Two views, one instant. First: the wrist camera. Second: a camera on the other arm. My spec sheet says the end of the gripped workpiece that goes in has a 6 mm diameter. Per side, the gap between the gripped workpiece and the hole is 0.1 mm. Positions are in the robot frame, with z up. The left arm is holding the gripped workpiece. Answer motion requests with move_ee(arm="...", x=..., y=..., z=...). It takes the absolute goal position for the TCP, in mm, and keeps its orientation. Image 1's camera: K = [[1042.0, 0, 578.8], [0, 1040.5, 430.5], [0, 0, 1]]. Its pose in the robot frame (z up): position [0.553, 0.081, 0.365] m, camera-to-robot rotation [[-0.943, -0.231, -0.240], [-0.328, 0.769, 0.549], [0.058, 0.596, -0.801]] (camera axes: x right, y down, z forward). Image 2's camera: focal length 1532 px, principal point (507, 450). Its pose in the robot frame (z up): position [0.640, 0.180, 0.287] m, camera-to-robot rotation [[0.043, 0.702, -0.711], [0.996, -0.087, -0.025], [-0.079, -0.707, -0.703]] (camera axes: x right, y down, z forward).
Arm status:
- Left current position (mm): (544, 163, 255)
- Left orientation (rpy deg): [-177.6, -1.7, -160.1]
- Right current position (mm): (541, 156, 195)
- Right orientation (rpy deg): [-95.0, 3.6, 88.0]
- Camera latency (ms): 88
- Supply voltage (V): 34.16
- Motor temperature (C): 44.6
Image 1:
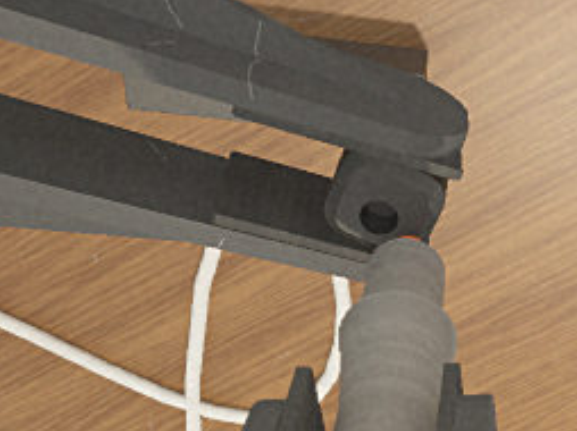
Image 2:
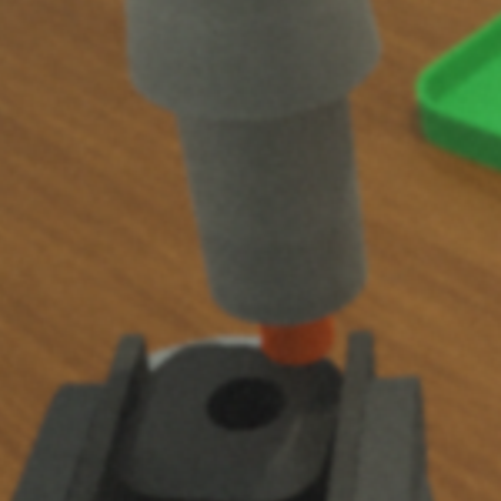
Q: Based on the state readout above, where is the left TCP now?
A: (544, 163, 255)
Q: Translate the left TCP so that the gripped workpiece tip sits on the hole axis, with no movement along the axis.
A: move_ee(arm="left", x=550, y=159, z=255)
